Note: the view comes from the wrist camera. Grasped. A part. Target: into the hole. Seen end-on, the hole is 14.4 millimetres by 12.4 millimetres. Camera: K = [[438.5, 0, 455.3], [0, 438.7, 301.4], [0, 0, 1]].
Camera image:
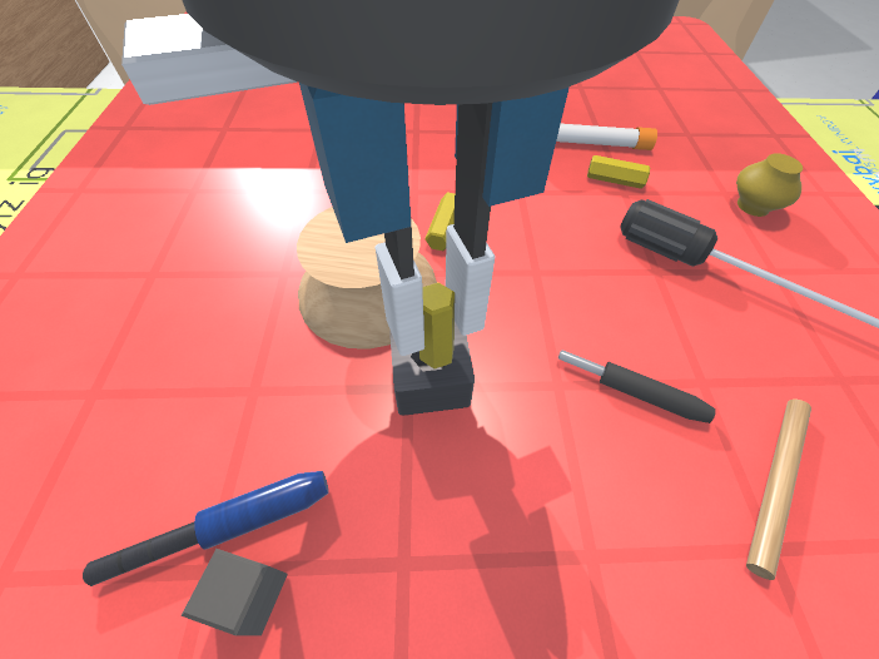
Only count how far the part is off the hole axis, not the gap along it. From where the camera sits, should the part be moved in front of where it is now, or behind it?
behind
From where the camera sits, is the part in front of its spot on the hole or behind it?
in front
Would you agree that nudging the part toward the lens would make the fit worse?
Yes
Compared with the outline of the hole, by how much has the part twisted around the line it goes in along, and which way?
Anticlockwise, 14°.
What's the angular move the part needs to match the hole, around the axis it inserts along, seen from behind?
14 degrees clockwise
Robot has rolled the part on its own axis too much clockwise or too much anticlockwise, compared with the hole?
anticlockwise
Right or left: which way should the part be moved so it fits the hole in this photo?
left
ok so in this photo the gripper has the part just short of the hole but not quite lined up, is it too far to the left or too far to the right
too far to the right
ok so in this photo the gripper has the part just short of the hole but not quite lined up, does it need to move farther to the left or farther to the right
farther to the left
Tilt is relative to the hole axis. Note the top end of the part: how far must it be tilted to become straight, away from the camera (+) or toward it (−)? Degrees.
-2°
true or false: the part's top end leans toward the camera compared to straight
false
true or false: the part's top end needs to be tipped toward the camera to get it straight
true
